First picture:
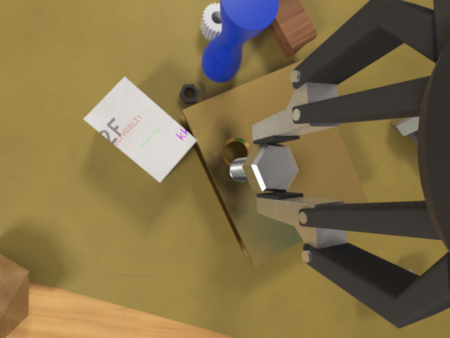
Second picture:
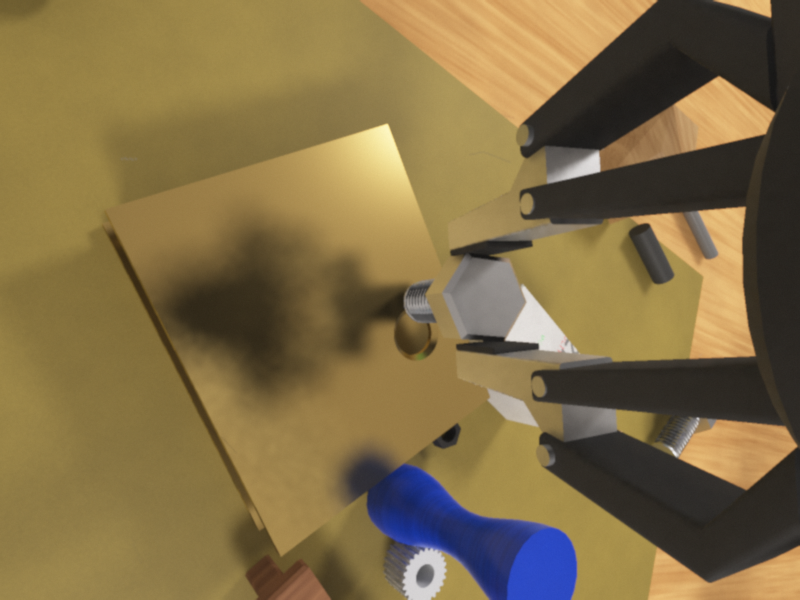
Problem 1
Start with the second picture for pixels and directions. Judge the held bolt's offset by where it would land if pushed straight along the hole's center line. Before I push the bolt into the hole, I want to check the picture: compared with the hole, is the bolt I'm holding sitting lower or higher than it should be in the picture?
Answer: higher
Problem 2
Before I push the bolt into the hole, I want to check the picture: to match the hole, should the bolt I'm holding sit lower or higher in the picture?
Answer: lower
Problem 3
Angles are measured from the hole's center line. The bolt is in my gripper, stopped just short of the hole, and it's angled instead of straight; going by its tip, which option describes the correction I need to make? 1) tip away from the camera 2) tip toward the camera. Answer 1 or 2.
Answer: 2
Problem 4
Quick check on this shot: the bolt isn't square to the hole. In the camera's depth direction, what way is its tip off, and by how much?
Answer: Away from the camera, 10°
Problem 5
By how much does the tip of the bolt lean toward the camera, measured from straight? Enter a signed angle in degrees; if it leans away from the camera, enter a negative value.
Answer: -10°
